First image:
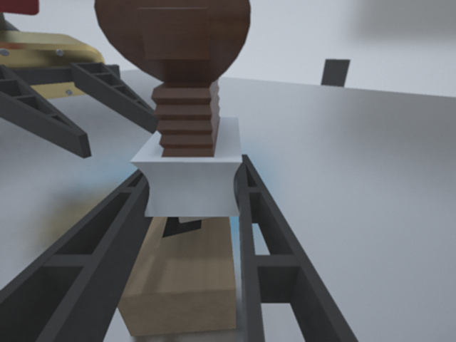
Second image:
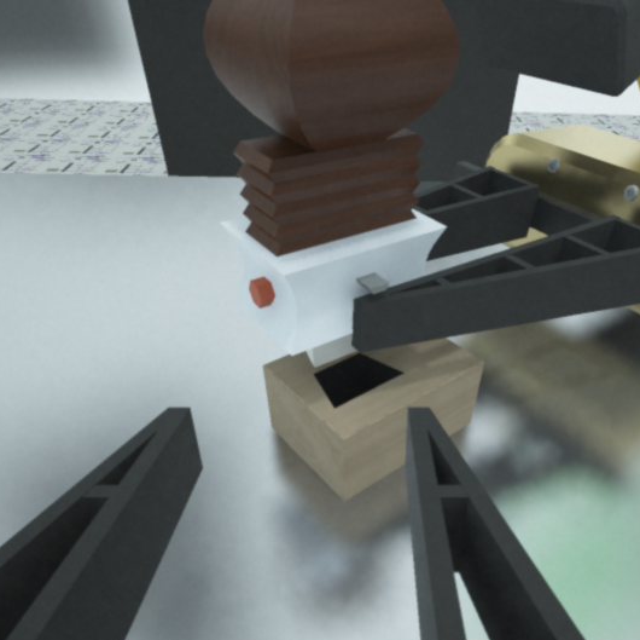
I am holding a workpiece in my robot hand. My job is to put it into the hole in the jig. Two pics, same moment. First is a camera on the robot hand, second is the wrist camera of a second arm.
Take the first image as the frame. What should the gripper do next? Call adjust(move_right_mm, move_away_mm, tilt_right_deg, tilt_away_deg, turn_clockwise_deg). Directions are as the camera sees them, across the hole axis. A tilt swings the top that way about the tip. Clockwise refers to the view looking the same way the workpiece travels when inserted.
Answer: adjust(-9.1, 2.2, 0, 0, -4)
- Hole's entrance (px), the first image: [184, 215]
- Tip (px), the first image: [202, 203]
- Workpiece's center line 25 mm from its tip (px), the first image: [198, 157]
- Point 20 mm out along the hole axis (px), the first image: [180, 182]
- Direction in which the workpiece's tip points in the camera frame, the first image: [0.00, 0.87, 0.49]
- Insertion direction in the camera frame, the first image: [0.00, 0.87, 0.49]
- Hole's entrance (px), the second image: [353, 376]
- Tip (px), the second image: [336, 340]
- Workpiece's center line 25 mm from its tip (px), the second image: [335, 264]
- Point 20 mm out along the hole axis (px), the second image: [353, 320]
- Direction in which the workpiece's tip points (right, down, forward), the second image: [-0.03, 0.71, 0.70]
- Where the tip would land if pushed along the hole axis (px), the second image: [337, 360]
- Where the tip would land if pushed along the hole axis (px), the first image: [203, 216]
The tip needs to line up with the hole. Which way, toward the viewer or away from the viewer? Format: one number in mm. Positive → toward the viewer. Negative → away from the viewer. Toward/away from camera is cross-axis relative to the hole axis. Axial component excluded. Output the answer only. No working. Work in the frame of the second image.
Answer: 8
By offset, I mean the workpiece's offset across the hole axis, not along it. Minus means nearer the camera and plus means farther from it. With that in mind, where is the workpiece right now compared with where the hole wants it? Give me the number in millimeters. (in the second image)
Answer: +8 mm
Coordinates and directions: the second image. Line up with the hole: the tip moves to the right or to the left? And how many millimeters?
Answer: 5 mm right
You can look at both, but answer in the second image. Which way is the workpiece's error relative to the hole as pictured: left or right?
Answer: Left
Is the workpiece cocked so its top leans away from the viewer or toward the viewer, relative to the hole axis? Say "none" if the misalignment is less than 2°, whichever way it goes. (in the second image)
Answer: none
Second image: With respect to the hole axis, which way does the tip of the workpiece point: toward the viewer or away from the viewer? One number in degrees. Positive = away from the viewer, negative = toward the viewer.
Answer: 0
